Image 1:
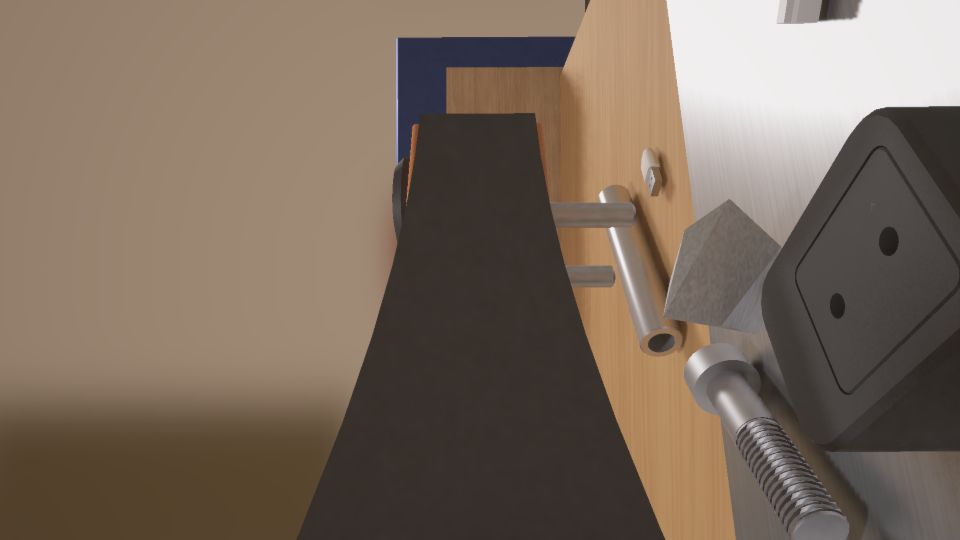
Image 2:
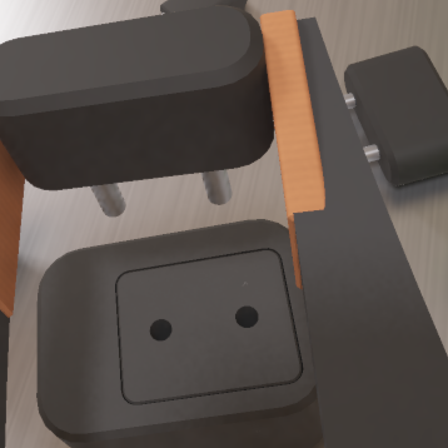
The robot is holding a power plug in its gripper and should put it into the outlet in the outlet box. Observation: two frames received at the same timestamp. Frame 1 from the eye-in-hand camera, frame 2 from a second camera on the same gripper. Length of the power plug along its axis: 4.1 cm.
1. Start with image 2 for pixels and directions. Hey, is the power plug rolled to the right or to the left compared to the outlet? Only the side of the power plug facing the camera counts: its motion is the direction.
left

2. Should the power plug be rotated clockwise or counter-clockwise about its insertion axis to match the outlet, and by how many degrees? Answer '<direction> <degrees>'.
counter-clockwise 4

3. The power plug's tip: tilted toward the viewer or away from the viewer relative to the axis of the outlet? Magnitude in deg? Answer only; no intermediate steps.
0°

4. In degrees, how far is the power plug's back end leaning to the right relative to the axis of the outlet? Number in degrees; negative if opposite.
0

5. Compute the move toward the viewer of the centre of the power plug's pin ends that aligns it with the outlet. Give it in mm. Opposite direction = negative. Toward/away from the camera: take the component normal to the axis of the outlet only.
+6
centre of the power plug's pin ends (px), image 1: (622, 247)
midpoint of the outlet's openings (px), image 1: (861, 275)
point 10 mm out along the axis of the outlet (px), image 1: (806, 276)
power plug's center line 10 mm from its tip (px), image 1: (569, 248)
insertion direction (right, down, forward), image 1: [1.00, -0.01, 0.00]
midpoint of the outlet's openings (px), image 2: (203, 323)
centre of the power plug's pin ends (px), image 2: (166, 201)
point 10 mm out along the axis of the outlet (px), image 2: (196, 305)
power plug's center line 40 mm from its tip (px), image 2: (111, 56)
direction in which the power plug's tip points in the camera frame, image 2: [0.22, 0.56, 0.80]
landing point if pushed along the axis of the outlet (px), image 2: (203, 295)
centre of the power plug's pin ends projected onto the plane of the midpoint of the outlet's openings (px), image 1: (849, 246)

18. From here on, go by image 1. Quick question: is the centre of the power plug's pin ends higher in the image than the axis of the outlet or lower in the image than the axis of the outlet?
higher

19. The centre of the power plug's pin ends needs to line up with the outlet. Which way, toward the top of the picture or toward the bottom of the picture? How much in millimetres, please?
down, 5 mm
